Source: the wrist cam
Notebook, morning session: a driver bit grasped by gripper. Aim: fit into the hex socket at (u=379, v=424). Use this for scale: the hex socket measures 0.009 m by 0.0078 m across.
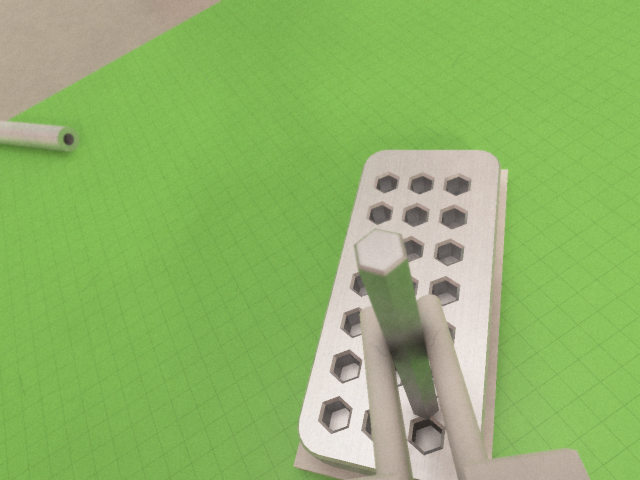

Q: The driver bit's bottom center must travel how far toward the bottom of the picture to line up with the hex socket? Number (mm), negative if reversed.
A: 3.9
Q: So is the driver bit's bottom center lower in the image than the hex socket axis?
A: no
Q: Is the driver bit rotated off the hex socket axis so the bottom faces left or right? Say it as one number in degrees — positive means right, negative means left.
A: 0
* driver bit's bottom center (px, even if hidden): [424, 405]
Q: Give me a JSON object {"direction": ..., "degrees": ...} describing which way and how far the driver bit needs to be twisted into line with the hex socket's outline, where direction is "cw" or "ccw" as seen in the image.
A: {"direction": "cw", "degrees": 20}
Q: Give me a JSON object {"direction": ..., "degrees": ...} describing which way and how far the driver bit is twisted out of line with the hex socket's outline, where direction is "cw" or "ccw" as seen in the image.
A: {"direction": "ccw", "degrees": 20}
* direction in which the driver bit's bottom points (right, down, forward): [0.26, 0.55, 0.79]
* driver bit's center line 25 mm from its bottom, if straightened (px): [417, 378]
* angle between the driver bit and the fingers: 71°
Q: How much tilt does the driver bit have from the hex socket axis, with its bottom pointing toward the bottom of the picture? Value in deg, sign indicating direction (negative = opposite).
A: 0
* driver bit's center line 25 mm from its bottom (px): [417, 378]
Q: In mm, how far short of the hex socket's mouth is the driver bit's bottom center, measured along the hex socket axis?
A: Unclear from nearly end-on: roughly 0 to 11 mm. A side view would settle it.
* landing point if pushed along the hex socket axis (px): [425, 406]
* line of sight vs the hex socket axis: 15°
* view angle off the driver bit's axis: 15°
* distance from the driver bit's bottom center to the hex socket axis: 14.1 mm
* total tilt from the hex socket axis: 0°
